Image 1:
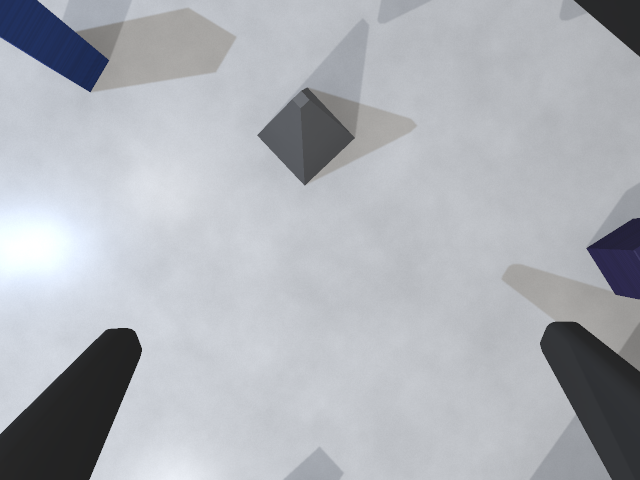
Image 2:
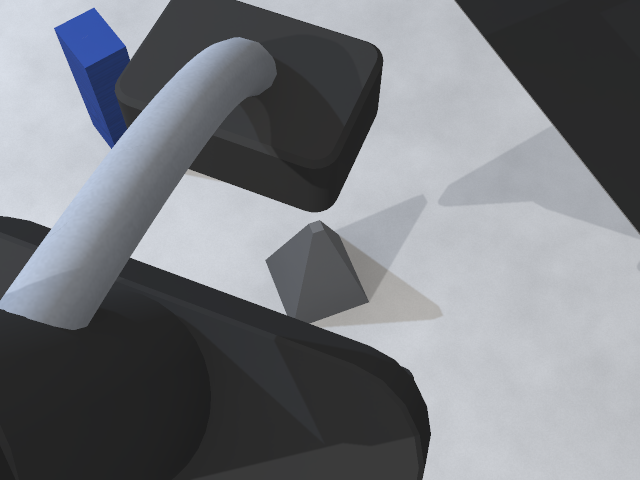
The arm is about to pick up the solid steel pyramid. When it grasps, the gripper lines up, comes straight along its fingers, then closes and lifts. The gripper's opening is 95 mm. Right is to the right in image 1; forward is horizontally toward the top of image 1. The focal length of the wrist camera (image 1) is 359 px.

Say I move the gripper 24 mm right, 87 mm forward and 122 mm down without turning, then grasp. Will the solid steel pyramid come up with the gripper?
No
